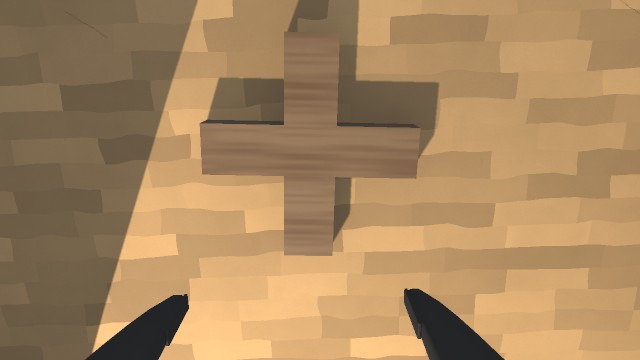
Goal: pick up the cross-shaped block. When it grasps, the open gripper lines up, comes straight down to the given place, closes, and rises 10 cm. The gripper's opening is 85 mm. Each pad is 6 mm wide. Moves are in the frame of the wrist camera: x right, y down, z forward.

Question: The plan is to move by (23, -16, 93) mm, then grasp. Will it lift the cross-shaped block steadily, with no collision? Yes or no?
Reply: Yes
